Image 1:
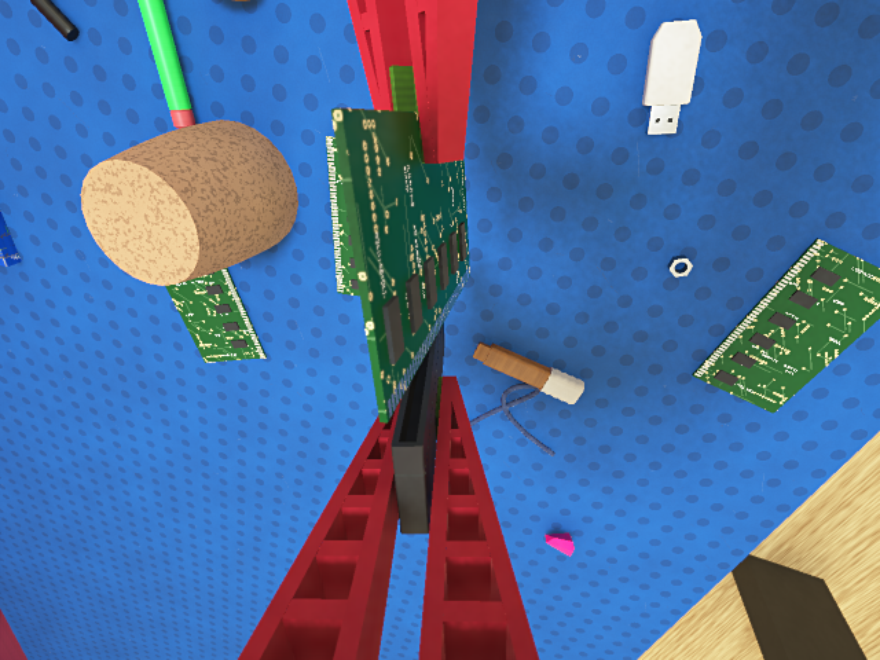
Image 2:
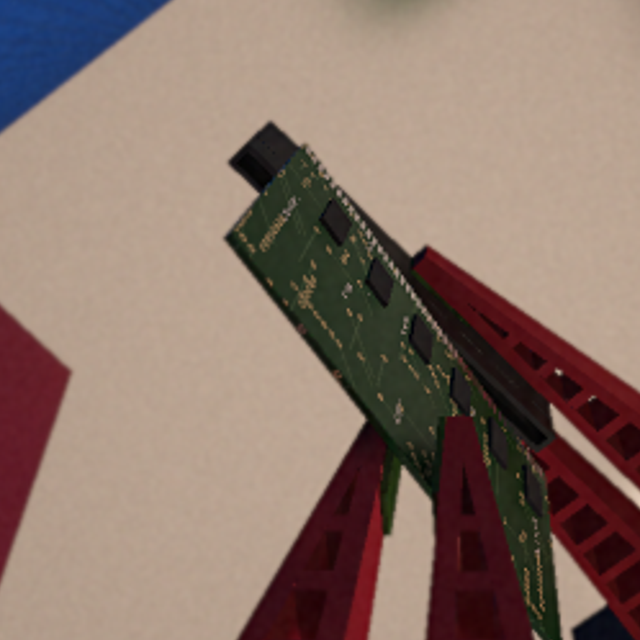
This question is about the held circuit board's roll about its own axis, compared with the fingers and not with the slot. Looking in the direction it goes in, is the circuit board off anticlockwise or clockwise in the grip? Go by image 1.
anticlockwise
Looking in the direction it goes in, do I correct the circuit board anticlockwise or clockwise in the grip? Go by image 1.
clockwise
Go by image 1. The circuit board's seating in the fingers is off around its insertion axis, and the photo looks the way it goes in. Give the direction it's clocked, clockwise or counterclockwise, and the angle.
counterclockwise, 31°
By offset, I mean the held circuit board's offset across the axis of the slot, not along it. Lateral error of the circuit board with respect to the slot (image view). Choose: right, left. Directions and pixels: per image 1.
Right
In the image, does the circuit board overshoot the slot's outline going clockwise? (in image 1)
Yes.
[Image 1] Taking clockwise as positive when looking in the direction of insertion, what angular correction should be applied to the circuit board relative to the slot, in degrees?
-11°
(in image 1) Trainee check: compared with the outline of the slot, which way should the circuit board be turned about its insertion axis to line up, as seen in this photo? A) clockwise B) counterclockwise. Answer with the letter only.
B
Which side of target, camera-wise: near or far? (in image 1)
Near.
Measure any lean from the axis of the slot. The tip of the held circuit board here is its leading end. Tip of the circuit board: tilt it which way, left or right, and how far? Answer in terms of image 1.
2° to the left
